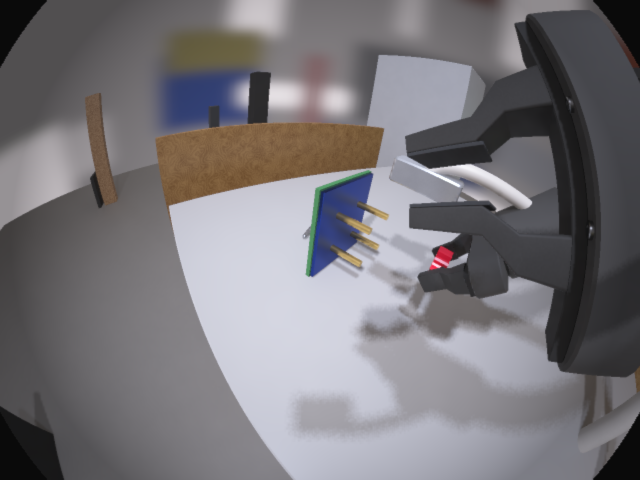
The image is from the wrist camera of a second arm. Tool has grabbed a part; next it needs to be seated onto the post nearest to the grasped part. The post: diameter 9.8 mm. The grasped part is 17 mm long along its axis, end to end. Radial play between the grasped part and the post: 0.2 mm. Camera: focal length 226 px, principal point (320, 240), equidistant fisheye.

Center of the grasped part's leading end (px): (431, 265)
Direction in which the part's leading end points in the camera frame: [-0.77, -0.44, 0.46]
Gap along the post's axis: 84.6 mm
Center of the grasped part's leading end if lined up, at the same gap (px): (431, 263)
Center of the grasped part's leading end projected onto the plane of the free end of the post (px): (370, 232)

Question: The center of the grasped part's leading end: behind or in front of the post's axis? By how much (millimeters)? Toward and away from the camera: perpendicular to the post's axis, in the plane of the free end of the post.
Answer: Unclear from this view: probably between 9.0 mm in front and 9.0 mm behind. I'd look again from closer, or from another side.

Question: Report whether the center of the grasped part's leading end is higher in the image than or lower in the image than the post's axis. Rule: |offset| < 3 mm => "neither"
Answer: neither
